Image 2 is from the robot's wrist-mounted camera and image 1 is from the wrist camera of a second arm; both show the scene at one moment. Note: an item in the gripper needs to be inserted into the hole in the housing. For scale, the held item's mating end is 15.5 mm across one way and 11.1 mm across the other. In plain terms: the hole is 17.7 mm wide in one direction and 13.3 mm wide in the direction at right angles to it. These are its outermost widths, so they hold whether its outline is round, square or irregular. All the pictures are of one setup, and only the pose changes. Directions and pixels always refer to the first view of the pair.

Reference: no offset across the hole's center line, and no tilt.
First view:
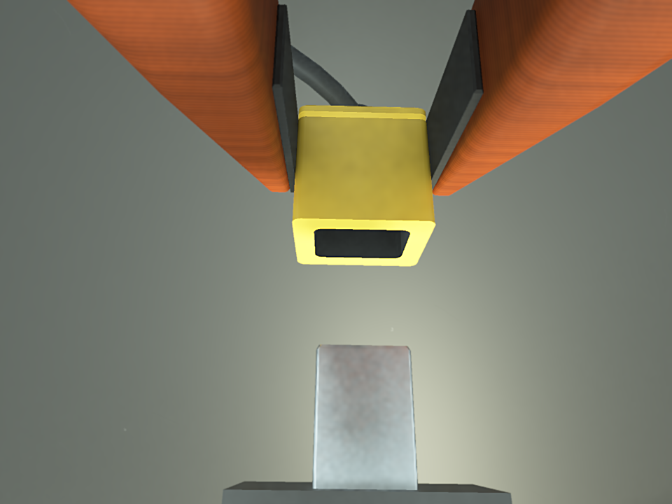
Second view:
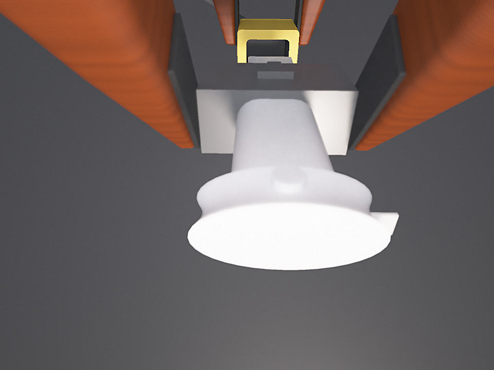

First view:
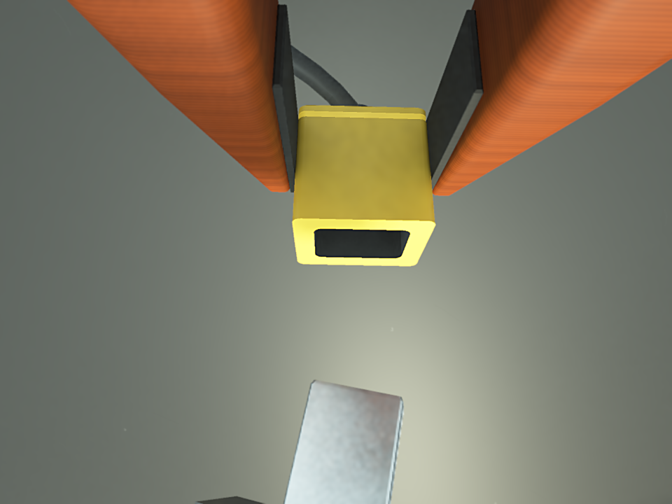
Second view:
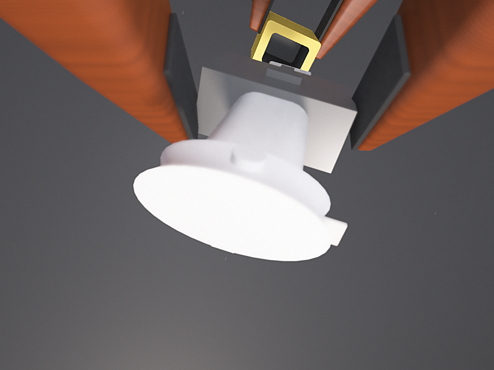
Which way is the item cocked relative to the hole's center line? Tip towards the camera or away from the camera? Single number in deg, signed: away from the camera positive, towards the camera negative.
+1
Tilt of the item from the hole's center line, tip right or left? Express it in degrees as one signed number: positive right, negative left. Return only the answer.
+11
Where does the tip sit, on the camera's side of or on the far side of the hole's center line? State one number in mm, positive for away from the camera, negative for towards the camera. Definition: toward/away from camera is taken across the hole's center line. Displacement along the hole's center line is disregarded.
+3
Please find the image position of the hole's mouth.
[360, 244]

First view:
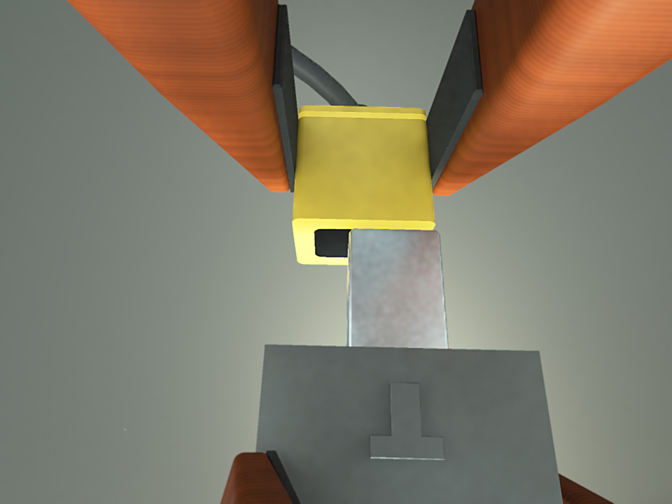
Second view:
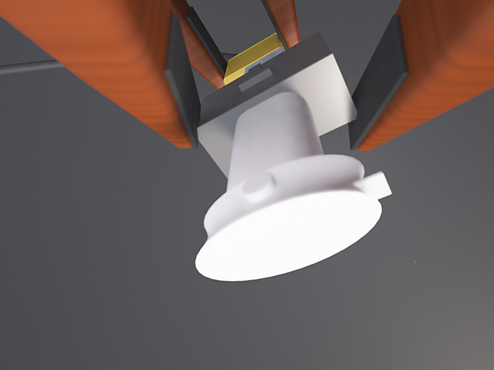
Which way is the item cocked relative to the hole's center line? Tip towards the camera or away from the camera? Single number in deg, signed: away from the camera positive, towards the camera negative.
0
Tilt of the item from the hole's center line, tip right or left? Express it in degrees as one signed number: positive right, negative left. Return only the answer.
+1
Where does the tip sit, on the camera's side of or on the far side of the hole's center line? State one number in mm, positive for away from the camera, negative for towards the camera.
-4
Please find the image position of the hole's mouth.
[360, 244]

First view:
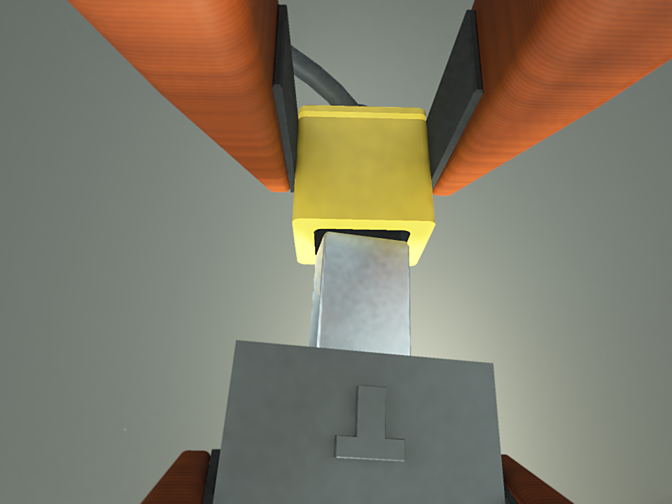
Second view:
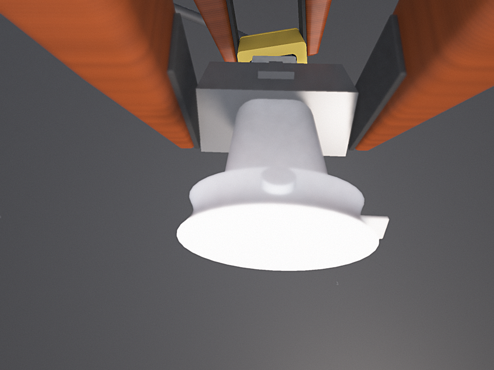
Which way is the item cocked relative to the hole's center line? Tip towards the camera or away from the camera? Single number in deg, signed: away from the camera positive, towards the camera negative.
0
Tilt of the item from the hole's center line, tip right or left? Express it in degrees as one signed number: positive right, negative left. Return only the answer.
+2
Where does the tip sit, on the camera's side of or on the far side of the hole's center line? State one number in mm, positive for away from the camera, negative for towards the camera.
-2
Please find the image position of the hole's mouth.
[360, 244]

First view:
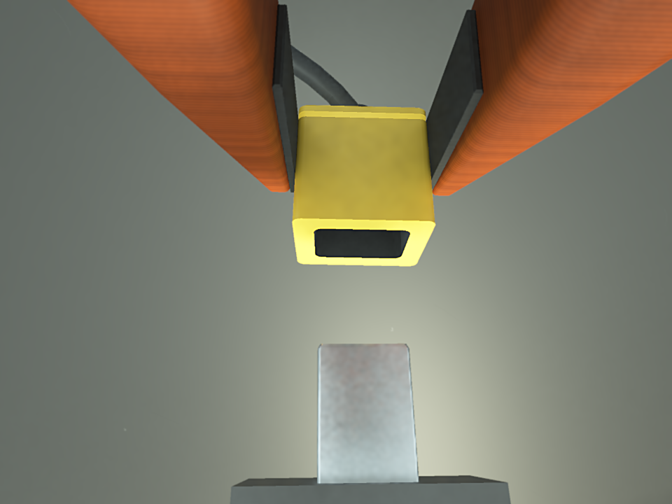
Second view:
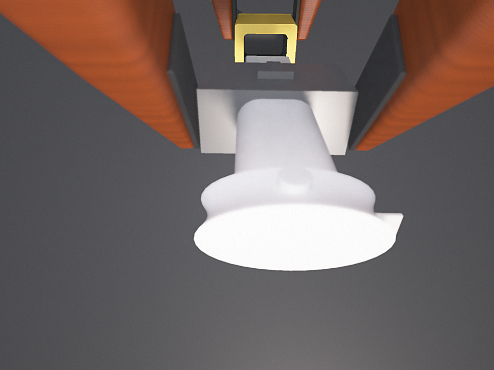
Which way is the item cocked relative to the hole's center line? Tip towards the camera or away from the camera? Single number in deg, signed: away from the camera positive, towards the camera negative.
0
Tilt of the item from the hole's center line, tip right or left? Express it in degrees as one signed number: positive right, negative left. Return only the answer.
-1
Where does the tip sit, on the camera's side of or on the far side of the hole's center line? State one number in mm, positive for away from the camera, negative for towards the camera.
+2
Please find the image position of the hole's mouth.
[360, 244]

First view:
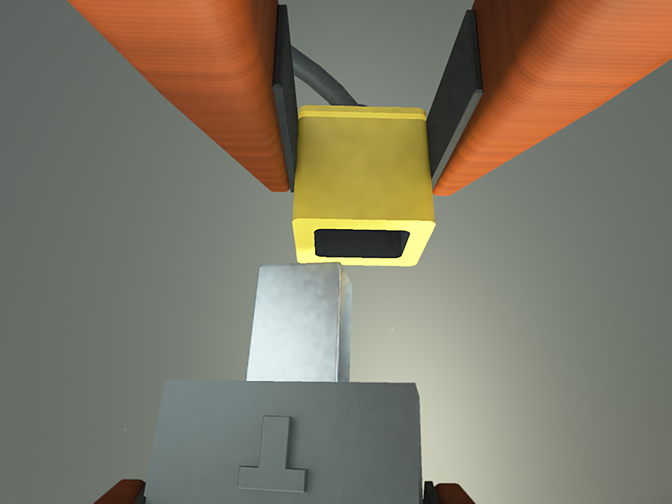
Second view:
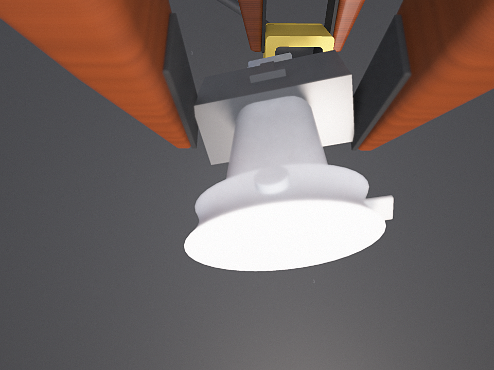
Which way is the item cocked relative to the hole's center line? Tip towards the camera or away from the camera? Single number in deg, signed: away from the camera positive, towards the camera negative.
0
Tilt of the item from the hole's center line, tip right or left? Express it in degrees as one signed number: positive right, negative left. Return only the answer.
+2
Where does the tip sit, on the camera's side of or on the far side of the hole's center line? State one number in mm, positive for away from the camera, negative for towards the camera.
+1
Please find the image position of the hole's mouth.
[360, 244]
